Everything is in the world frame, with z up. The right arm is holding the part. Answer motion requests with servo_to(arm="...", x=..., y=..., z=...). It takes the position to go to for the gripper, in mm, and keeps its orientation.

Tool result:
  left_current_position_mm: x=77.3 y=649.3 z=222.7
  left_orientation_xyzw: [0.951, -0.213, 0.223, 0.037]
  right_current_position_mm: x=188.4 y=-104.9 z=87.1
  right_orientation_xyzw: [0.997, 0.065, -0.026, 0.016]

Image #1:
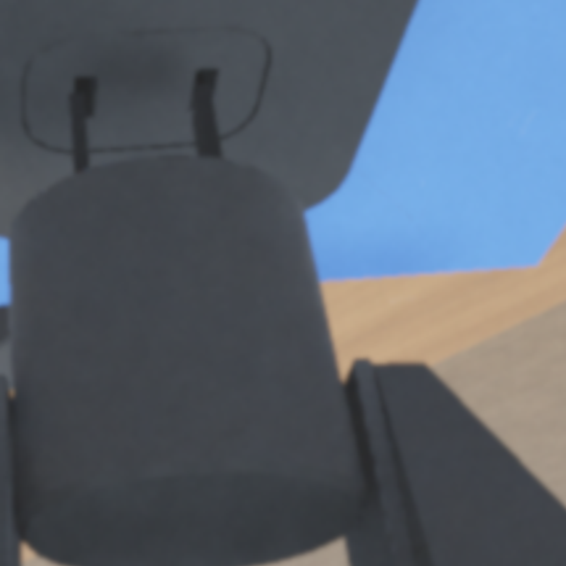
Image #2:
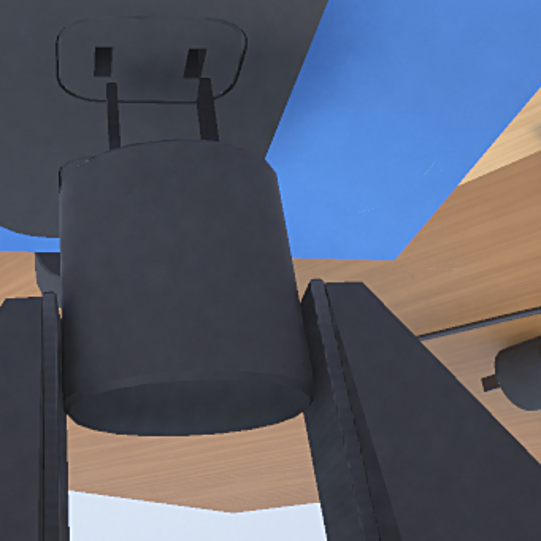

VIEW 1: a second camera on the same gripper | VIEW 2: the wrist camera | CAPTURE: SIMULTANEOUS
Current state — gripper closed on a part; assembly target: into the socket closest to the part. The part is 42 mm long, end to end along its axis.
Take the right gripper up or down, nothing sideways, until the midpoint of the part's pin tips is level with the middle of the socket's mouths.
servo_to(arm="right", x=188.4, y=-104.9, z=84.0)
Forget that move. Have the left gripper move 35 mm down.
servo_to(arm="left", x=77.3, y=649.3, z=187.7)
